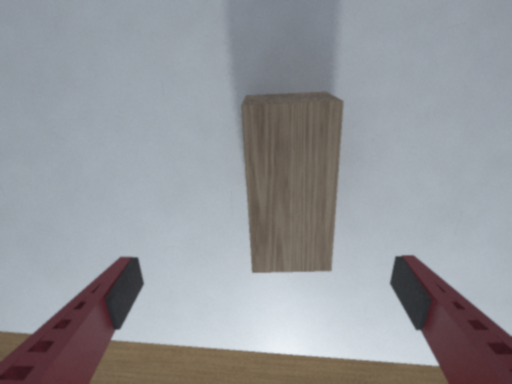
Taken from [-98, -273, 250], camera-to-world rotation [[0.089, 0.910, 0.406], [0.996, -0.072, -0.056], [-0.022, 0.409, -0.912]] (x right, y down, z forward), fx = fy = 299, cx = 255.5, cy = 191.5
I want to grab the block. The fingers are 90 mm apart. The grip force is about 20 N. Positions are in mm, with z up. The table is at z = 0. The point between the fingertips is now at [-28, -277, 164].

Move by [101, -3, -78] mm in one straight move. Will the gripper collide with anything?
No

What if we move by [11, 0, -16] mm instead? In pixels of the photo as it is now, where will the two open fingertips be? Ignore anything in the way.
[161, 266] and [374, 265]

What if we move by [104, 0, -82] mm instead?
[215, 310] and [335, 310]
